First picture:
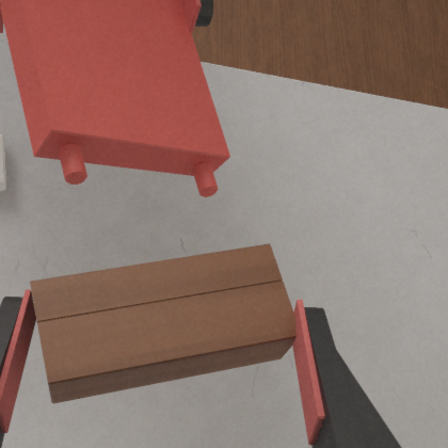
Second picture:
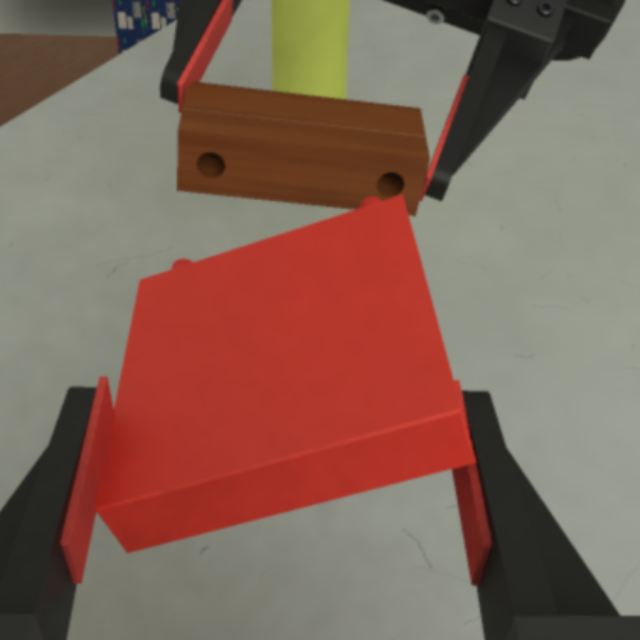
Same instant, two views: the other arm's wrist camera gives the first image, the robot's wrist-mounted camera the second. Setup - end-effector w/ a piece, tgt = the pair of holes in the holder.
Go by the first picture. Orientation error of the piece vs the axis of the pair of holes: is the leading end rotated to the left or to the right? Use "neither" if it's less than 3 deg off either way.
neither
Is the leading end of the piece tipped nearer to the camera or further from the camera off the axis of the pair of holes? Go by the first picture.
Further
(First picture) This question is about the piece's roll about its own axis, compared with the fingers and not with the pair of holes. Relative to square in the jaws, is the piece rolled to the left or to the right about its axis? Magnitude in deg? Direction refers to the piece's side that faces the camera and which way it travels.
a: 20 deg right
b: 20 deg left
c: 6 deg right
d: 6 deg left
a
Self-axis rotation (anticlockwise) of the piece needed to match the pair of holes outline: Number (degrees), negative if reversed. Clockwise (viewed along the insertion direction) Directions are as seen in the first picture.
-25
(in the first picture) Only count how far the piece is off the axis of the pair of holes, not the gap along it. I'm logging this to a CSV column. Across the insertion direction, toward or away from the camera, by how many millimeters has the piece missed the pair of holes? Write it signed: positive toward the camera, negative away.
-1
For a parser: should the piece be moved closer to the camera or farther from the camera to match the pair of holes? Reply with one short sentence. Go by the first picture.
It should be moved closer to the camera.
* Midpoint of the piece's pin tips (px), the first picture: [148, 187]
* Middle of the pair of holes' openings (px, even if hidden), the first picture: [151, 277]
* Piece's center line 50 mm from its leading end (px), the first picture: [104, 27]
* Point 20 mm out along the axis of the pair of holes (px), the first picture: [133, 206]
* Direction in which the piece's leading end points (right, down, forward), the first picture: [0.25, 0.94, -0.25]
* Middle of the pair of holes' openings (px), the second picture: [301, 175]
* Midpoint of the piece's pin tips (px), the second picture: [275, 238]
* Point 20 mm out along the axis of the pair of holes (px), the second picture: [301, 225]
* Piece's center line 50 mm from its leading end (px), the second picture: [280, 390]
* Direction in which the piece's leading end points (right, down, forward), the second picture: [-0.04, -0.66, 0.75]
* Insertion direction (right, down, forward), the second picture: [0.00, -0.73, 0.68]
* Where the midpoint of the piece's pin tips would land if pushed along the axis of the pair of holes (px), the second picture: [278, 173]
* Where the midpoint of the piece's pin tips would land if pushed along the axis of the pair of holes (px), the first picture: [172, 274]
